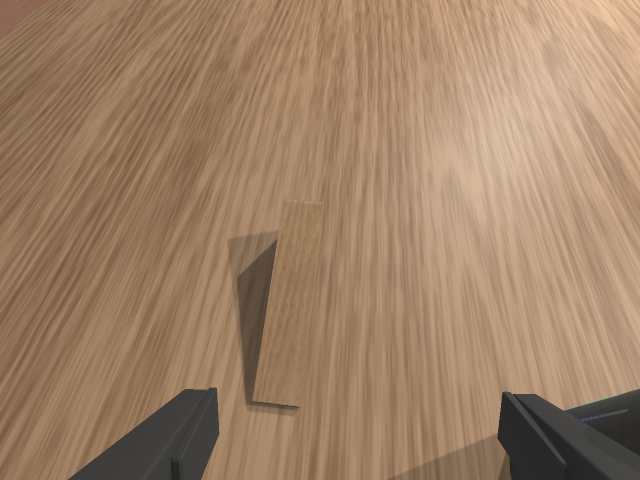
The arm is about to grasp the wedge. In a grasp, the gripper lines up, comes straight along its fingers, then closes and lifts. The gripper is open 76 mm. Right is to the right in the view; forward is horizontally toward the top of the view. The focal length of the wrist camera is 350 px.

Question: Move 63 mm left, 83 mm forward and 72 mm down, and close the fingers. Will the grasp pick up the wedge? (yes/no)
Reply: no

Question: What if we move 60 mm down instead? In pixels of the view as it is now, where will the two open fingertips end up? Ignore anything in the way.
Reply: (253, 433) and (437, 436)

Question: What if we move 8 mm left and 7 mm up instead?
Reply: (180, 405) and (480, 410)
